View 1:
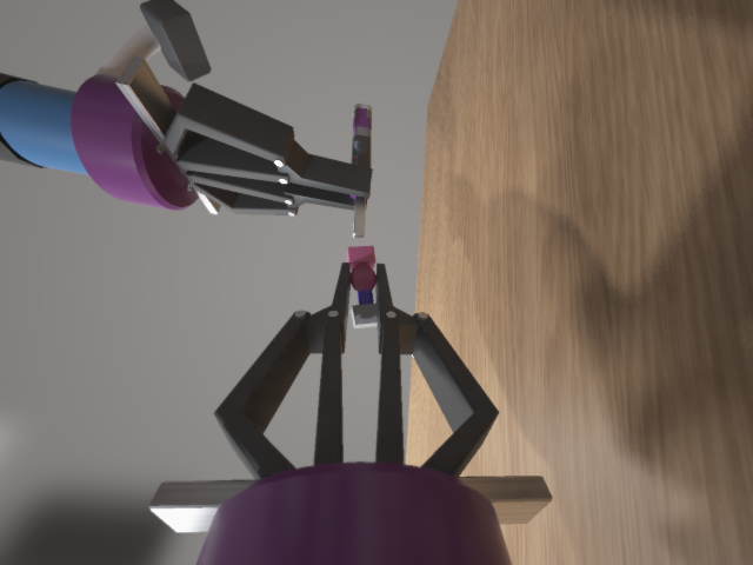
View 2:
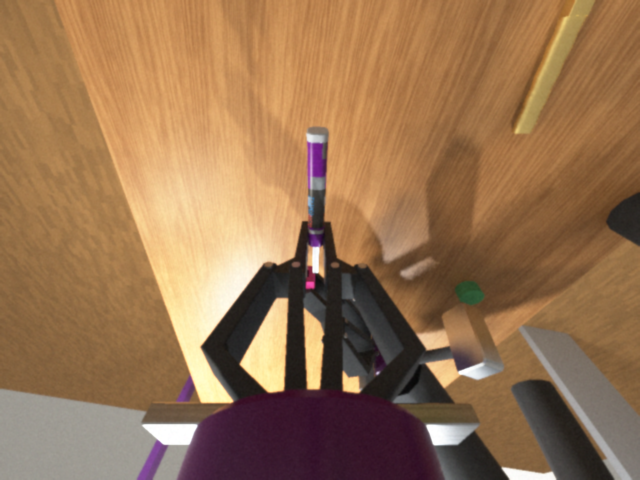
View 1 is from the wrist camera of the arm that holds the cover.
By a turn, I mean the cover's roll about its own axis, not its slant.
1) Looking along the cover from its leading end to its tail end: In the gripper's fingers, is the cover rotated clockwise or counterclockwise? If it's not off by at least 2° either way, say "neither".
Counterclockwise

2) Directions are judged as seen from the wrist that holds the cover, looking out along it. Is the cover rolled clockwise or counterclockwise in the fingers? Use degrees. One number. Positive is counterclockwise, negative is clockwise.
-5
